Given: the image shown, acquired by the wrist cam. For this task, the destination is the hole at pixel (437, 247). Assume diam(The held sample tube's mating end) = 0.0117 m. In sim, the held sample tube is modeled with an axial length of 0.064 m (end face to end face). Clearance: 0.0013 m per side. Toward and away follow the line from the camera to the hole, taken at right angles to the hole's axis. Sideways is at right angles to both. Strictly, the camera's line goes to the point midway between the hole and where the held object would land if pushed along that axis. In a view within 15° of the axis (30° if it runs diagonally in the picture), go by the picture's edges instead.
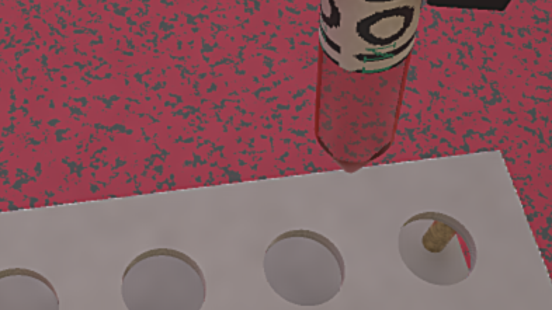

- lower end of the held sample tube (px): x=350, y=164
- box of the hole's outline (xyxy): [398, 211, 476, 285]
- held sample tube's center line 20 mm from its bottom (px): x=359, y=89
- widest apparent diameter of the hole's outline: 83 px
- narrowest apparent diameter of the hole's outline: 68 px
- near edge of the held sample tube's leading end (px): x=345, y=171
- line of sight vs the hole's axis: 32°
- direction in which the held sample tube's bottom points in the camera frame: [0.08, 0.49, 0.87]
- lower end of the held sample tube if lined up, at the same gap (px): x=484, y=188
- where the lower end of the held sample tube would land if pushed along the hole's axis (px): x=319, y=227
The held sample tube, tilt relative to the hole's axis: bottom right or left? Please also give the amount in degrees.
right, 9°
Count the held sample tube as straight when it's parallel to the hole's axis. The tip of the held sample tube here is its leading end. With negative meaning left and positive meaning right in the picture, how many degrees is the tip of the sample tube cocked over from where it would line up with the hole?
9°
